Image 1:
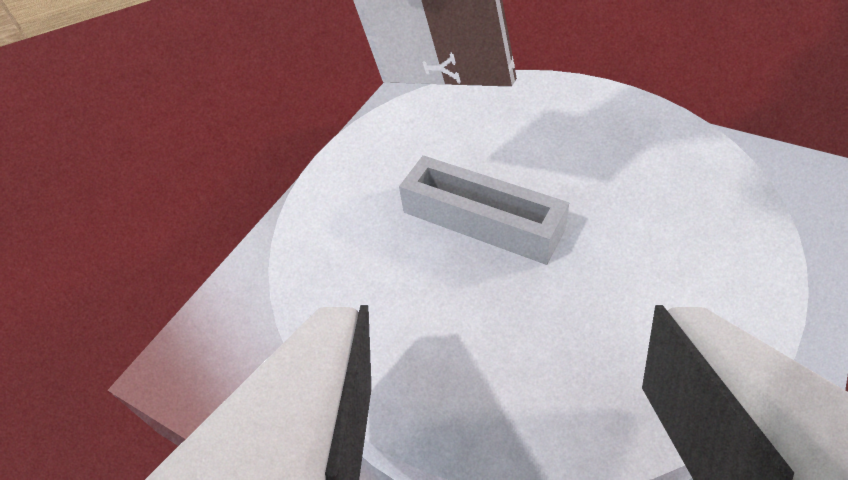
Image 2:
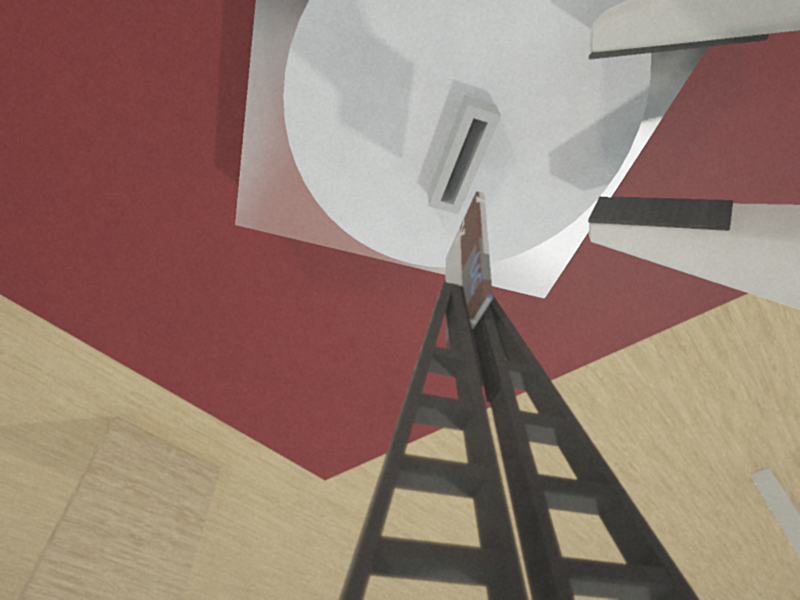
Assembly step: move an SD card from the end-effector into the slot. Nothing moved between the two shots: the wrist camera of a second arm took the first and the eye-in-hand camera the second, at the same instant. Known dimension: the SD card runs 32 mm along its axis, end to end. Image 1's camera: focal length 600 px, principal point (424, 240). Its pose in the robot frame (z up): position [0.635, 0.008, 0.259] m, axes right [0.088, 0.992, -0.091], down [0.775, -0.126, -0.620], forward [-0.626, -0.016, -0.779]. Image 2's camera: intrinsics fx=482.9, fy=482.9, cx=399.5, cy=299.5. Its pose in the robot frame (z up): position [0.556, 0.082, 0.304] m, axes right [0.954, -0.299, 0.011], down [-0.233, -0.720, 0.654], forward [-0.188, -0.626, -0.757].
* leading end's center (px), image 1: (446, 81)
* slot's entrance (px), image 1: (481, 194)
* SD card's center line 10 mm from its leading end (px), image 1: (431, 25)
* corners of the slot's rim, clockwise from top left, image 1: (427, 167), (550, 207), (541, 223), (417, 181)
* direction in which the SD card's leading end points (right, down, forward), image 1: [0.27, 0.68, 0.69]
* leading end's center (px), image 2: (463, 227)
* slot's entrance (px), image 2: (462, 164)
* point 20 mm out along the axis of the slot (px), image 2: (471, 198)
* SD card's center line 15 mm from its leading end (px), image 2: (465, 271)
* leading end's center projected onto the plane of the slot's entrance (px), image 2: (454, 182)
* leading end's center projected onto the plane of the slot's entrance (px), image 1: (454, 183)

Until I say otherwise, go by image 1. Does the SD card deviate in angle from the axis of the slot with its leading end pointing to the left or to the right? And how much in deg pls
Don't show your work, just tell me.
right, 10.2 deg

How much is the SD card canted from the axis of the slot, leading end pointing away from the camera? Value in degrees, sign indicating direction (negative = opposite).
-5.9

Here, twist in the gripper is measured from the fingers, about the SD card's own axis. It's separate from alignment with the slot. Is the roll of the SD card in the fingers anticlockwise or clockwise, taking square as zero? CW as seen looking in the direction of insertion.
anticlockwise

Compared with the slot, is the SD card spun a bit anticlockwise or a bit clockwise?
anticlockwise

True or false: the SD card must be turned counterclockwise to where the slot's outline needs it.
False

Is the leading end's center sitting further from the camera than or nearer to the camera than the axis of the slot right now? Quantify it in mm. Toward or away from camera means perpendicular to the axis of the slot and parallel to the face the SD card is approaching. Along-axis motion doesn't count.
further, 3.1 mm

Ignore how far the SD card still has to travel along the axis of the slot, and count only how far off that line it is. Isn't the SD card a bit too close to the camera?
No

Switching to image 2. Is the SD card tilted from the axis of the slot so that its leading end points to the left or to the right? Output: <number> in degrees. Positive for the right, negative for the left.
6.6

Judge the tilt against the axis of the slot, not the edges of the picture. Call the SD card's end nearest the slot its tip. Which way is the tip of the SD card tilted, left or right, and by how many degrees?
Right, 6.6 degrees
